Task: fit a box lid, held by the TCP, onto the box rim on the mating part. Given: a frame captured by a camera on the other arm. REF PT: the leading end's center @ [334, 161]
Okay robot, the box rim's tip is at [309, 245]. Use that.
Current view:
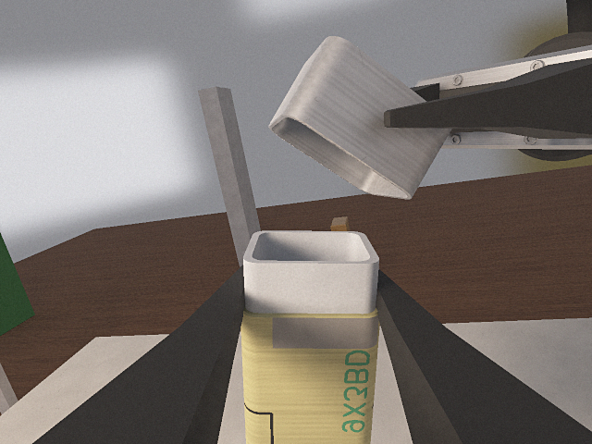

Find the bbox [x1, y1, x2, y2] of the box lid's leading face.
[265, 110, 419, 201]
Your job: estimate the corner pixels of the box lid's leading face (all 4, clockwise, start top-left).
[265, 128], [285, 110], [419, 201], [366, 194]
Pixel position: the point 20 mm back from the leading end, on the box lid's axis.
[365, 108]
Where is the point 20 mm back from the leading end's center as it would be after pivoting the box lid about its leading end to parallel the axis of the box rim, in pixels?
[337, 96]
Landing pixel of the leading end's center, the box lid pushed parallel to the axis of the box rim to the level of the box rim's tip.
[332, 244]
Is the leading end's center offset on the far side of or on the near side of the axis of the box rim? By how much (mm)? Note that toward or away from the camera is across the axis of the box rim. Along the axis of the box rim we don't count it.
Far side, 1.2 mm
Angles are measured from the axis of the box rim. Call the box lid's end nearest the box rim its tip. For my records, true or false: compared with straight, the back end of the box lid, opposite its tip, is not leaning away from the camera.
False
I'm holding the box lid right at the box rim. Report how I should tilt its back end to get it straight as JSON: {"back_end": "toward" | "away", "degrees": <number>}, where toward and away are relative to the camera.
{"back_end": "toward", "degrees": 18.1}
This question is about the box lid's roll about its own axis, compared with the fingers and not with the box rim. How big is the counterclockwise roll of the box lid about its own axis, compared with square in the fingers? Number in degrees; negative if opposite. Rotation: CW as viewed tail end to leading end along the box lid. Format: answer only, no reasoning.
-19.0
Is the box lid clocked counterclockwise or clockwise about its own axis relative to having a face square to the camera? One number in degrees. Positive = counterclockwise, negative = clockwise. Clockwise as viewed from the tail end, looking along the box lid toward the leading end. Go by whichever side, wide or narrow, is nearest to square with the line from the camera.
15.9
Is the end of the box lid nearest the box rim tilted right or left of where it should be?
left
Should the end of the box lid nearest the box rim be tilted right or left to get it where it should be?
right
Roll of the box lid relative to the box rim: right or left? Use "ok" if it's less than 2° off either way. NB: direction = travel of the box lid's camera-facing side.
Right
